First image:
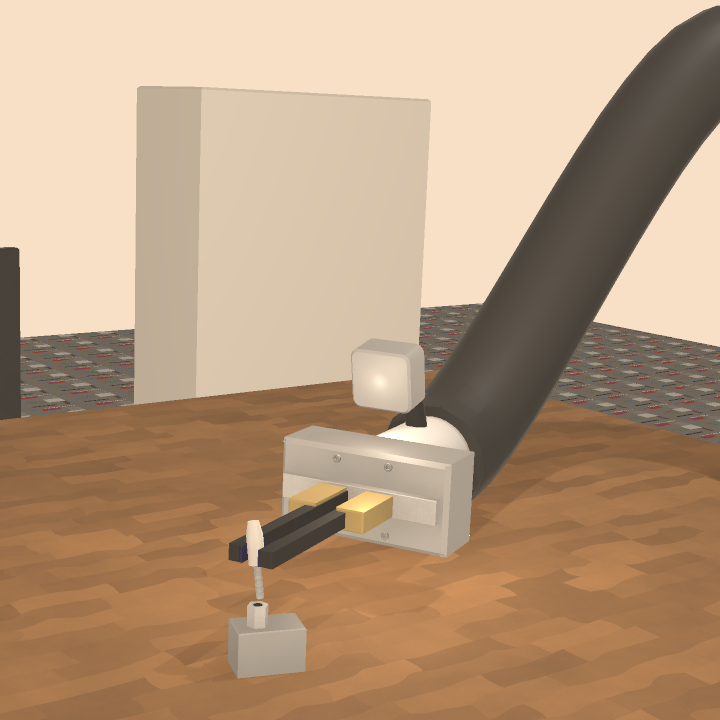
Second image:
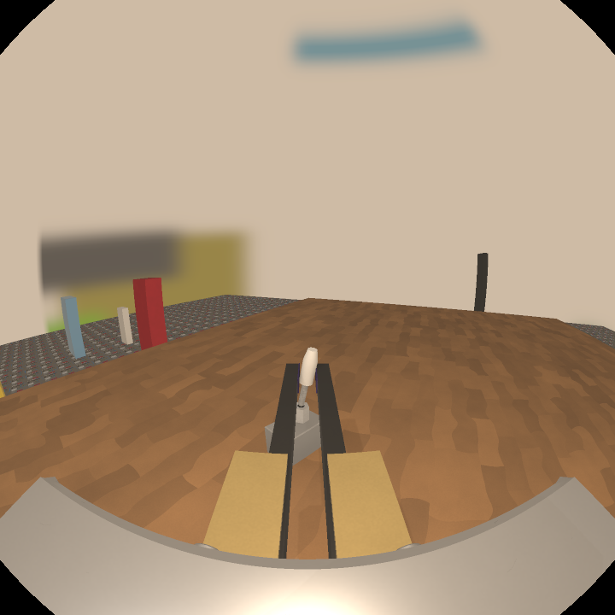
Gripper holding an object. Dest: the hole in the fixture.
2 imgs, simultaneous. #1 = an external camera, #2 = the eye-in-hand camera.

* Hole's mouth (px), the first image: (257, 604)
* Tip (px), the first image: (260, 599)
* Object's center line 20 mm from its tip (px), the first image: (256, 560)
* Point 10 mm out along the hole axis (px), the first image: (258, 586)
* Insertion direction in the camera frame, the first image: [-0.04, 0.98, 0.19]
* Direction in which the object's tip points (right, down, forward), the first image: [0.09, 1.00, 0.04]
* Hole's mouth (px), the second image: (300, 405)
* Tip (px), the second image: (300, 404)
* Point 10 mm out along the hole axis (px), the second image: (300, 392)
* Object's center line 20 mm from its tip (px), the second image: (306, 379)
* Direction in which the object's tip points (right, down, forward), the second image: [-0.18, 0.95, 0.25]
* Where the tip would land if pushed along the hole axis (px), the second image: (300, 407)
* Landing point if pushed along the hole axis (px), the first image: (260, 603)

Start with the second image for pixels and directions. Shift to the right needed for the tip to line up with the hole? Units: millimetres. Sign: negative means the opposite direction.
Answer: 0.0

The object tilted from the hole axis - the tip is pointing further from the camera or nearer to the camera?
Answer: Further

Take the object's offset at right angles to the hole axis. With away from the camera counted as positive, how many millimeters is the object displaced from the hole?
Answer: -2.4 mm

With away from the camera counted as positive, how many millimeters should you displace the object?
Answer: 2.4 mm

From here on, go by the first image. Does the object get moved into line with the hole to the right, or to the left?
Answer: left

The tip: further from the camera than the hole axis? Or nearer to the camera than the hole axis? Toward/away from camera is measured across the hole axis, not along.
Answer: Further

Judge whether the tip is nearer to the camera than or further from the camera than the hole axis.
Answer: Further
